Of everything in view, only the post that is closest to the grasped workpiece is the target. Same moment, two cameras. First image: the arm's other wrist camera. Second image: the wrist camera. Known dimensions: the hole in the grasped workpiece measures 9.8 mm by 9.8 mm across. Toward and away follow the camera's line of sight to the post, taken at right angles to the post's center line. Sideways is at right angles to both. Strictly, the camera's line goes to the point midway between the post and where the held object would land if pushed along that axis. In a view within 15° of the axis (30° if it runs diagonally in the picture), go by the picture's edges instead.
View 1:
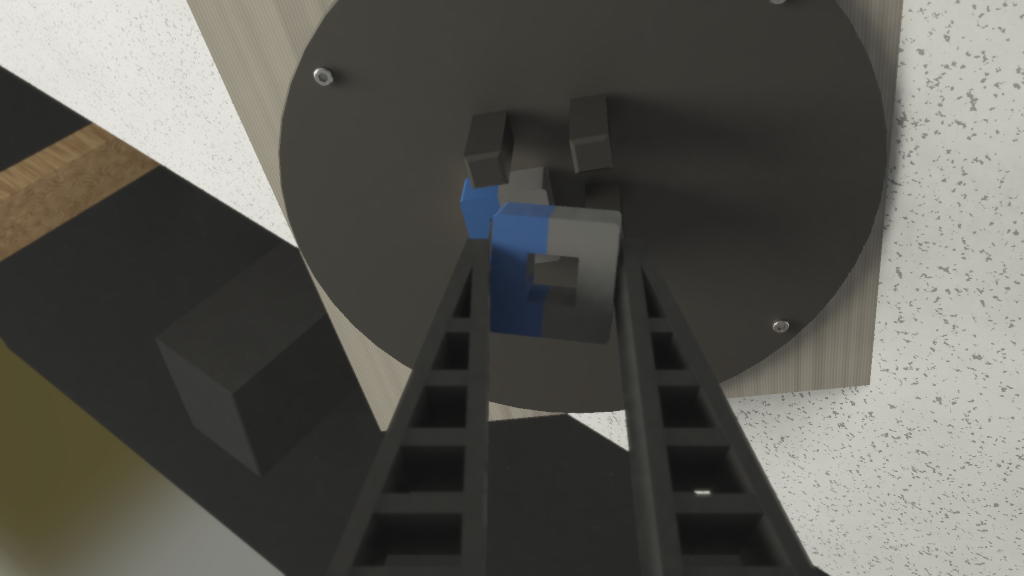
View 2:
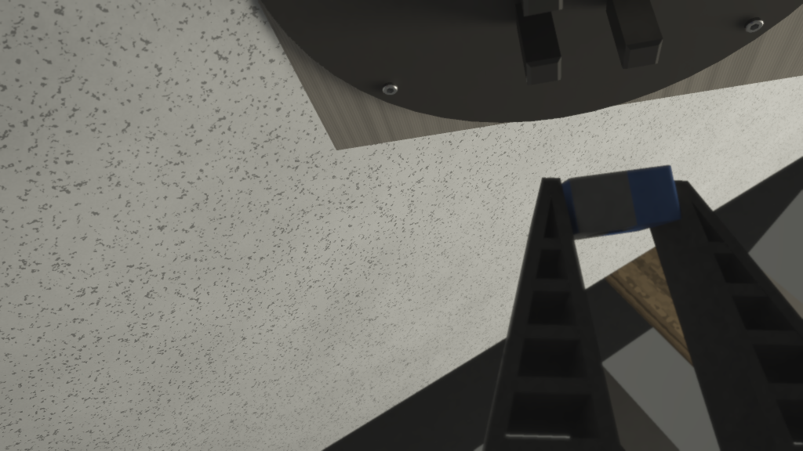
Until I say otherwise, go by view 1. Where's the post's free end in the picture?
(591,156)
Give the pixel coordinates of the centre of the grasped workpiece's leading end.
(558,263)
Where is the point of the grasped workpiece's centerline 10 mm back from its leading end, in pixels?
(553,276)
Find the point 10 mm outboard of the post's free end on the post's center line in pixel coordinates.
(592,177)
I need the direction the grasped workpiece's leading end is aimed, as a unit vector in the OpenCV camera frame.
[0.16, -0.28, 0.95]
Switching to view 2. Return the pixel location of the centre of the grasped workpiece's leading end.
(601,181)
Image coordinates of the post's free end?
(544,74)
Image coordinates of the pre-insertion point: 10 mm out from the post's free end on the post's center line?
(550,102)
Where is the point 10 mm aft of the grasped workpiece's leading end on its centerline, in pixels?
(609,222)
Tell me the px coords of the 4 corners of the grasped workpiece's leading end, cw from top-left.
(540,196), (568,177), (672,163), (629,184)
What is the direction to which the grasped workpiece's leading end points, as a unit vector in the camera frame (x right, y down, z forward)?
[-0.14, -0.98, 0.13]
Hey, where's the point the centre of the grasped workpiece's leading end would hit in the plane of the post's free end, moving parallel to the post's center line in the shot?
(573,62)
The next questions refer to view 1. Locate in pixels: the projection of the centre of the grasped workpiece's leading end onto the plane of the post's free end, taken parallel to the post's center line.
(561,170)
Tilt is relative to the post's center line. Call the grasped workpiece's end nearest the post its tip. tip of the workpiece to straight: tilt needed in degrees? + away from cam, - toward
-21.6°
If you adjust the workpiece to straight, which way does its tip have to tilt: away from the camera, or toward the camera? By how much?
Toward the camera, 21.6 degrees
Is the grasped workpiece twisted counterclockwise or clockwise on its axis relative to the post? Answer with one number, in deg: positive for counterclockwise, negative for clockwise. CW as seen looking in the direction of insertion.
-12.4
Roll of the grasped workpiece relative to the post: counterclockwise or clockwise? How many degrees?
clockwise, 12.4°
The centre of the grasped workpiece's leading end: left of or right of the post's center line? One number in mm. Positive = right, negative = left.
-7.3
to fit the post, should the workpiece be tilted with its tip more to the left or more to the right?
left
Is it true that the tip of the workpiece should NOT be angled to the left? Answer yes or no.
no
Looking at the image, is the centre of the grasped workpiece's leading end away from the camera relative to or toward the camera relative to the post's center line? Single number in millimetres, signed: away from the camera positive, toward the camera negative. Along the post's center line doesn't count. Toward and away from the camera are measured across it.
3.7
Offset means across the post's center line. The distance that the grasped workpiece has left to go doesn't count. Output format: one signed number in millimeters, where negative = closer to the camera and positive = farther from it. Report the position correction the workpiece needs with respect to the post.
-3.7
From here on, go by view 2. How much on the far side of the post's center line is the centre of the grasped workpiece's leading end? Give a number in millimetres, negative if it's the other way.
-1.3
